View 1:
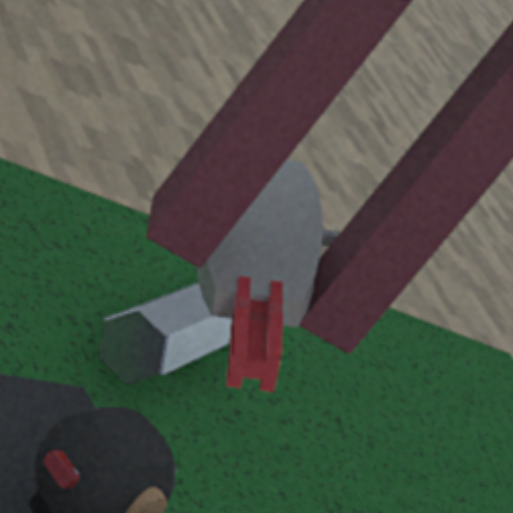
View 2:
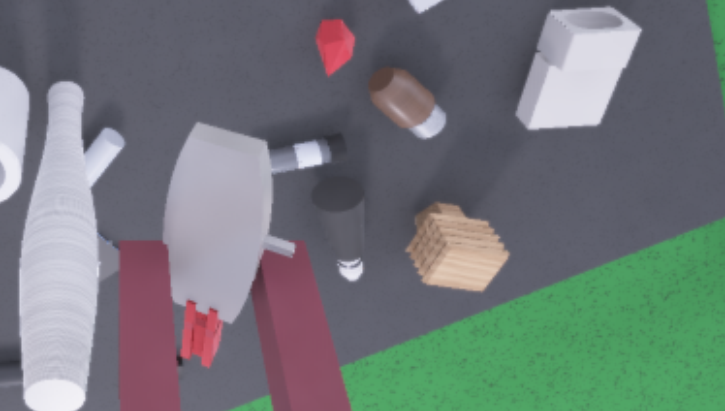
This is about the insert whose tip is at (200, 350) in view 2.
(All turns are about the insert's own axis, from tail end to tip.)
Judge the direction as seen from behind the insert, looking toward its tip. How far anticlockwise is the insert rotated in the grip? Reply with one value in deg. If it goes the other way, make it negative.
-25

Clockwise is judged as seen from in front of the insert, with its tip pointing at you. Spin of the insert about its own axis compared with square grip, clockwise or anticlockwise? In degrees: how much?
Anticlockwise, 25°

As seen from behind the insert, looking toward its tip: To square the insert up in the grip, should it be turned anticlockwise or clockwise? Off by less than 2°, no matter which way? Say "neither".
Anticlockwise

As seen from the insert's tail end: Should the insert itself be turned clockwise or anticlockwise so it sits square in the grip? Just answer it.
Anticlockwise
